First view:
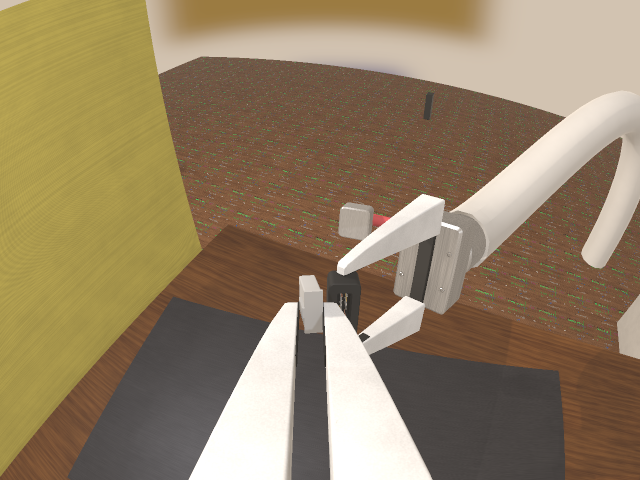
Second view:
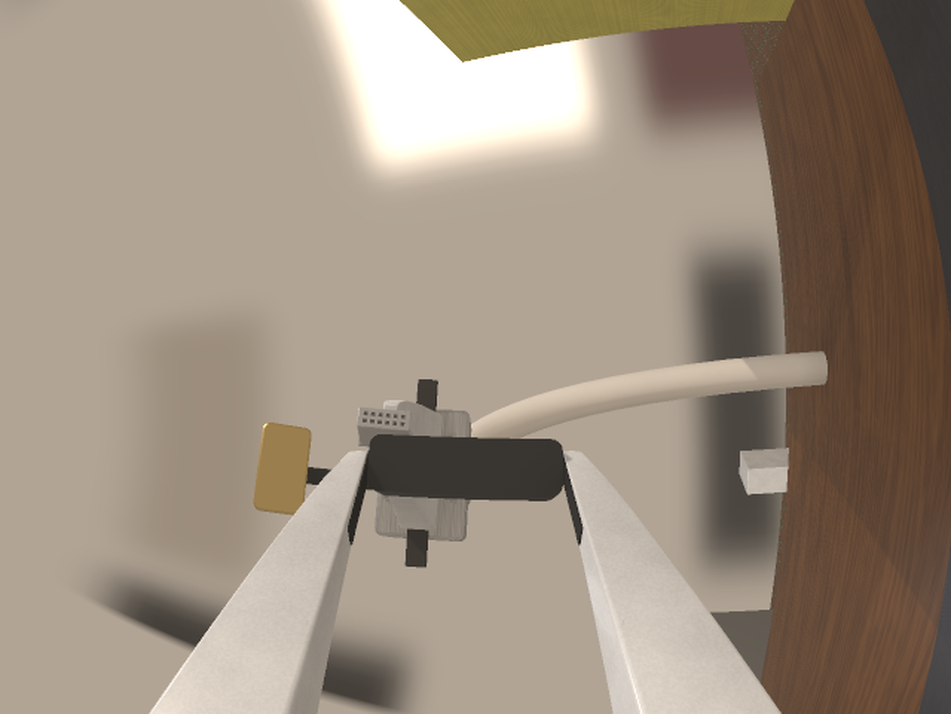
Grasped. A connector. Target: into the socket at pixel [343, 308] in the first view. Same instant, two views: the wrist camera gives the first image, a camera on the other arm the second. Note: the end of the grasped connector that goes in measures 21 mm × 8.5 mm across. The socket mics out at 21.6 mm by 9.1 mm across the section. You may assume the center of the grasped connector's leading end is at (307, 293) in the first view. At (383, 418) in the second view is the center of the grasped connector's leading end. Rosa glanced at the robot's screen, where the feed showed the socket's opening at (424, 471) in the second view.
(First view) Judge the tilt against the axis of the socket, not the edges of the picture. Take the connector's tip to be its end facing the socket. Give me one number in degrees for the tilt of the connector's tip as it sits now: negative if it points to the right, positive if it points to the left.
+9°
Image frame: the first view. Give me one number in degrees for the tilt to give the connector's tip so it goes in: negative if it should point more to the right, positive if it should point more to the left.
-9°
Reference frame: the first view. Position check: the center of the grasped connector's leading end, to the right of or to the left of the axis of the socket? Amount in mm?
Left, 20.4 mm
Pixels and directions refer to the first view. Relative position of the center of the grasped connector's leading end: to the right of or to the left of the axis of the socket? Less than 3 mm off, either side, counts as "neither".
Left
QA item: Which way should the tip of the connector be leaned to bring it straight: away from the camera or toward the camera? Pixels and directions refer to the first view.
The tip should be leaned 8° toward the camera.
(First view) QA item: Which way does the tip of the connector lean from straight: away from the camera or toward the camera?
The tip leans 8° away from the camera.
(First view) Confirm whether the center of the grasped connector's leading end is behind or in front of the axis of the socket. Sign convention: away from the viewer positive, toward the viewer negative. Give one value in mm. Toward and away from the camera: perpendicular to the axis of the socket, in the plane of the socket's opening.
-20.7
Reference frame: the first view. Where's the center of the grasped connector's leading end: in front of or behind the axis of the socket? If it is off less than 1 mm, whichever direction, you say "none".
In front
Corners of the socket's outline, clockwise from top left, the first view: (337, 293), (352, 293), (350, 322), (335, 322)
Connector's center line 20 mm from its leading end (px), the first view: (312, 309)
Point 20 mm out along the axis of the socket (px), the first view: (346, 328)
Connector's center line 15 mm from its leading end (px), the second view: (384, 431)
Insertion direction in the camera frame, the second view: [-0.04, -0.36, -0.93]
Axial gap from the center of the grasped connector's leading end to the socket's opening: 12.8 mm
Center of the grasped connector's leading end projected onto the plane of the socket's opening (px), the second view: (377, 410)
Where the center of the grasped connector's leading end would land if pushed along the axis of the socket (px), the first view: (307, 281)
